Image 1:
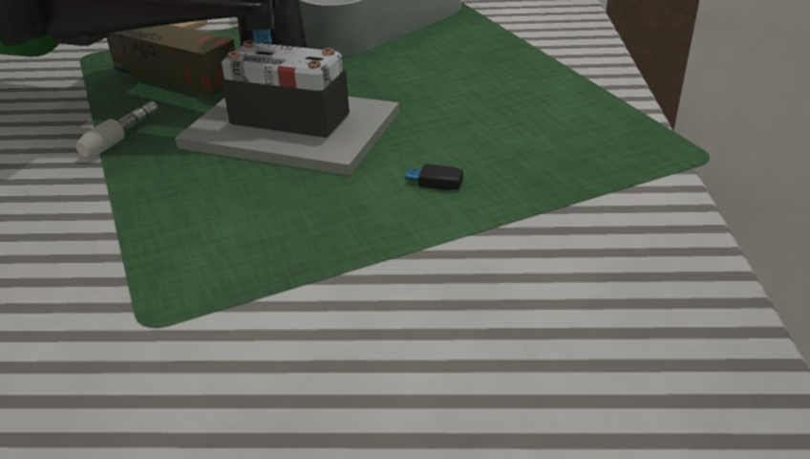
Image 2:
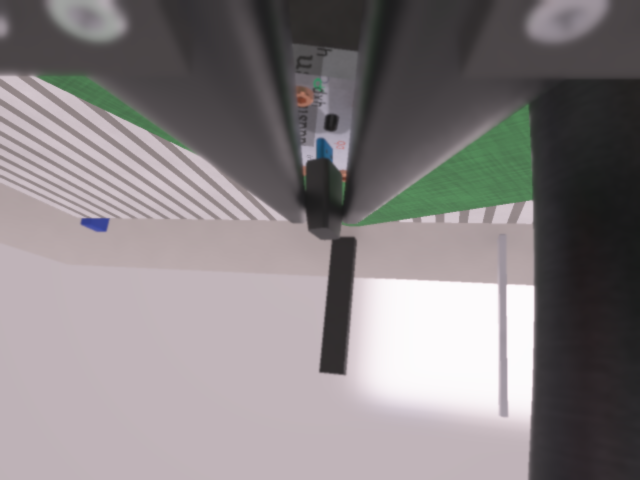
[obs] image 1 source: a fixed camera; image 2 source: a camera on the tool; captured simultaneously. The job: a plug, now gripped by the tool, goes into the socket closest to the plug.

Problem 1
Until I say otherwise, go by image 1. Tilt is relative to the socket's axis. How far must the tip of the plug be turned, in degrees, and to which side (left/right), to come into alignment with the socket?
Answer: 2 degrees, right
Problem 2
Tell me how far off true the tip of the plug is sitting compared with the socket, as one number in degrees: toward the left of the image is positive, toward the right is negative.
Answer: 2°
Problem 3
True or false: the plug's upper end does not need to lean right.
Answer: true
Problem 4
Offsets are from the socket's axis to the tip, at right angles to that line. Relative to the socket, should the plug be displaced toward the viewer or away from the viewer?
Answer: Away from the viewer
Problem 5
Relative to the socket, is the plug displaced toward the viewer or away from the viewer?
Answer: Toward the viewer
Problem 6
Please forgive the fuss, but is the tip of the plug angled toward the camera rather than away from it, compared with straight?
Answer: Yes
